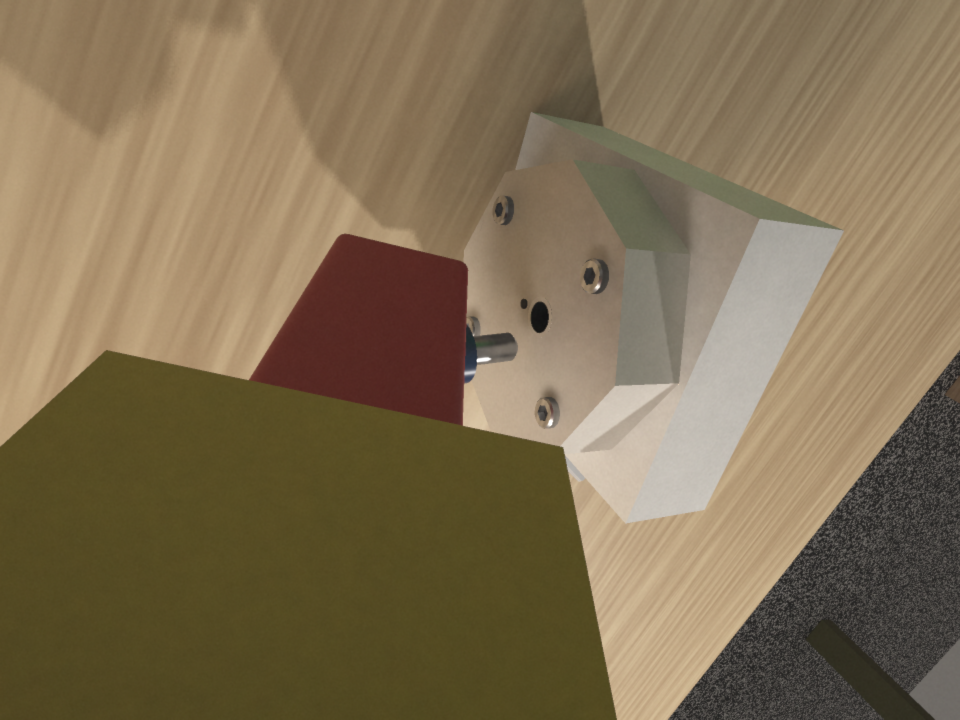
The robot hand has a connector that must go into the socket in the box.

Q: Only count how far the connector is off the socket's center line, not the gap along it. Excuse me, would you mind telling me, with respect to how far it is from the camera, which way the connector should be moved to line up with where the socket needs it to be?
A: Nearer the camera
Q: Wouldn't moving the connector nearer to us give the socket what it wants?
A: Yes
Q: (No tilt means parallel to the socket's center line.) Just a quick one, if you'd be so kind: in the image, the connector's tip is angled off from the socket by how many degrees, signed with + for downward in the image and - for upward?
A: -6°
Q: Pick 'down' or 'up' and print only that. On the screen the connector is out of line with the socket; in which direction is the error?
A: down
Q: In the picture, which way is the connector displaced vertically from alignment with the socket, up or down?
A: Down
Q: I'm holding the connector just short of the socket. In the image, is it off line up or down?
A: down
